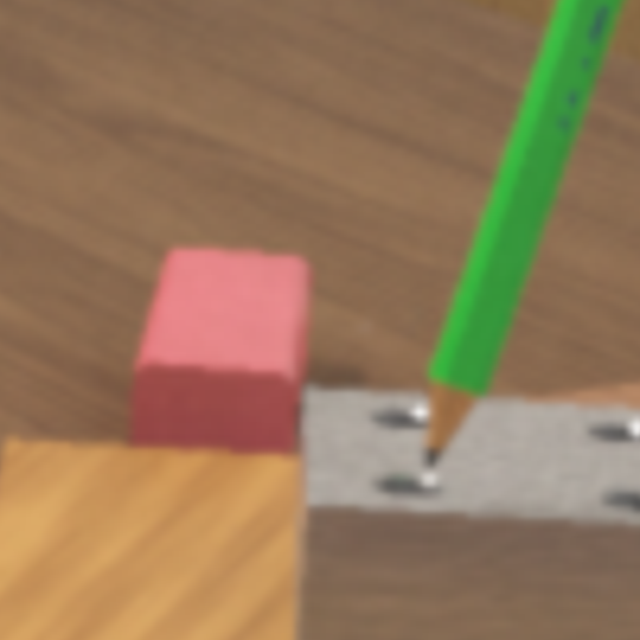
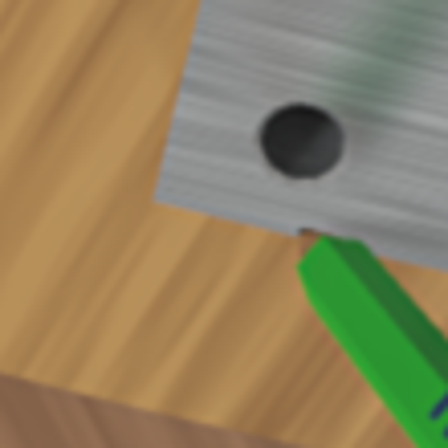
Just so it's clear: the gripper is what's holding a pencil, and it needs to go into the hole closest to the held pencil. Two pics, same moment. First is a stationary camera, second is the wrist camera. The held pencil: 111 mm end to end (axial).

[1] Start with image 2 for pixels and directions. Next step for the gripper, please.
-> Swing the pencil's back end 17 degrees left and 11 degrees farther from the camera, pivoting on its leading end. Move the pencil 1.0 mm left and 8.0 mm closer to the camera. Then guide it straight in.
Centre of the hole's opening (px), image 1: (408, 485)
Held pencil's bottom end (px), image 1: (427, 470)
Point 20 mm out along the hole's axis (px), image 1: (418, 351)
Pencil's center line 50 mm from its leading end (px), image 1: (543, 136)
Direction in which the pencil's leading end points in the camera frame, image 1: [-0.33, 0.94, 0.07]
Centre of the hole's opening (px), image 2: (302, 145)
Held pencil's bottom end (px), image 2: (302, 230)
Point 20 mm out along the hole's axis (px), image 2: (292, 235)
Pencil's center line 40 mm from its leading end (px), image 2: (419, 376)
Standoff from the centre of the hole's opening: 4.9 mm
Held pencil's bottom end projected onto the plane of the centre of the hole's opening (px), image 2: (305, 209)
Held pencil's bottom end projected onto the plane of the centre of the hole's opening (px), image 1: (425, 502)
